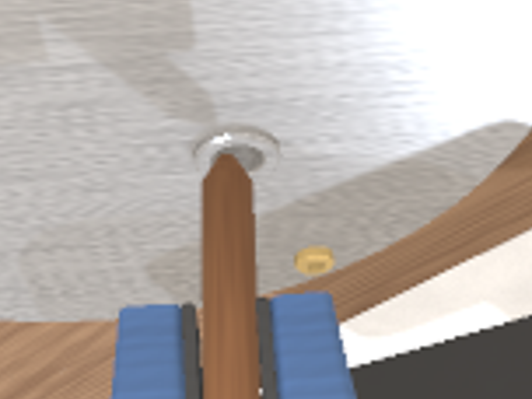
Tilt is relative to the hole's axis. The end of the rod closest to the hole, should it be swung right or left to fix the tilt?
It should be swung left.

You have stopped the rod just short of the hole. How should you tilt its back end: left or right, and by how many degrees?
Right, 2°

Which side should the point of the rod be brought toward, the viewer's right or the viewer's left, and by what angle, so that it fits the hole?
The viewer's left, 2°

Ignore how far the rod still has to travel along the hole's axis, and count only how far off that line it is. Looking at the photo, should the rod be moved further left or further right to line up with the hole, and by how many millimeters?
Further right, 1.3 mm

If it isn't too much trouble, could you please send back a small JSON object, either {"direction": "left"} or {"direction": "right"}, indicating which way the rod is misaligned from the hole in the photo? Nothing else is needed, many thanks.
{"direction": "left"}

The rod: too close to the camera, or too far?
Too close
